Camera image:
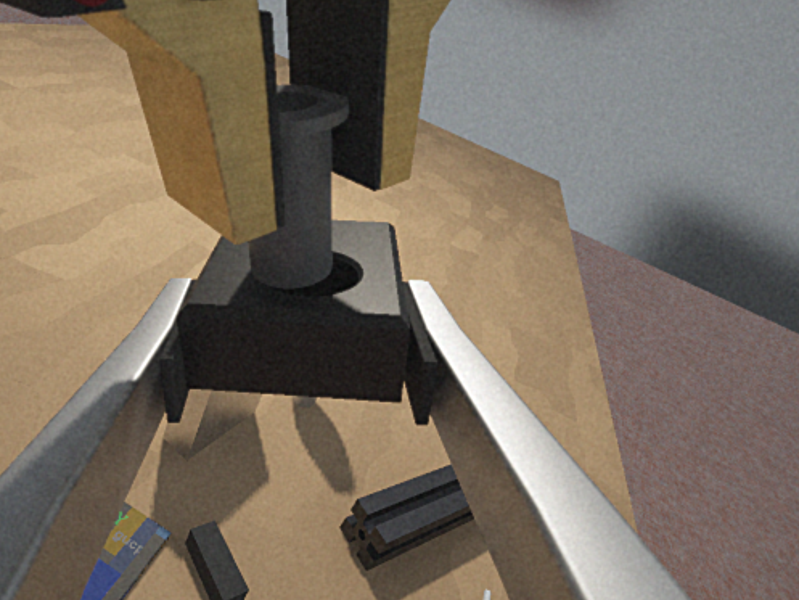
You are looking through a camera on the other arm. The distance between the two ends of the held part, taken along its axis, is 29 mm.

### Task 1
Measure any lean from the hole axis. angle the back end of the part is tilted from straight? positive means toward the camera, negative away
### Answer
+6°

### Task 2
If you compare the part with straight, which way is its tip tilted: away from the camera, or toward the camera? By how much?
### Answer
Away from the camera, 6 degrees

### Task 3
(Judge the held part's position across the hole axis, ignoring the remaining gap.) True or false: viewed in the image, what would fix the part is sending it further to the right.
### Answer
True

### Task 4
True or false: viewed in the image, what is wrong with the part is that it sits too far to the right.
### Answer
False

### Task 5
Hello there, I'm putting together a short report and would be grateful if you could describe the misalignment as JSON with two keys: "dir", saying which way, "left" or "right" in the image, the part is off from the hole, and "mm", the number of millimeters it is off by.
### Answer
{"dir": "left", "mm": 4}

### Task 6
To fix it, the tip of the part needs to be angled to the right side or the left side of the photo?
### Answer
It needs to be angled to the left side.
